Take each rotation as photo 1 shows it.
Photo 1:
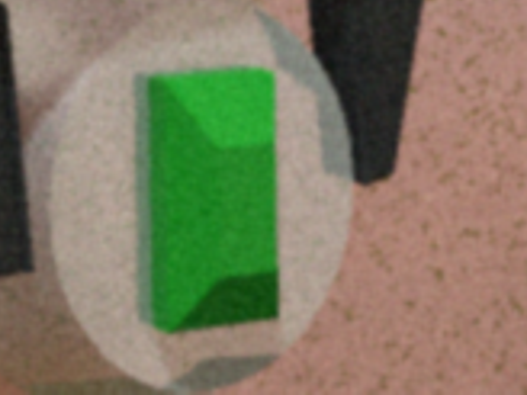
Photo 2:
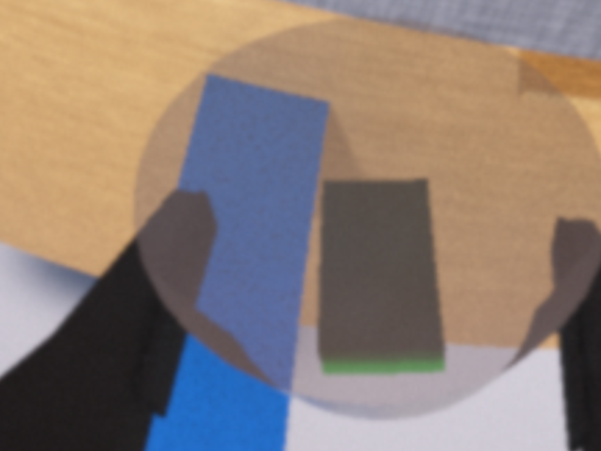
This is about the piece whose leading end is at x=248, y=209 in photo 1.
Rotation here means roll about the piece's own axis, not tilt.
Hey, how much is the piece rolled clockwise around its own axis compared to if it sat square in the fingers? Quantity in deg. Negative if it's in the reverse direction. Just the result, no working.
+7
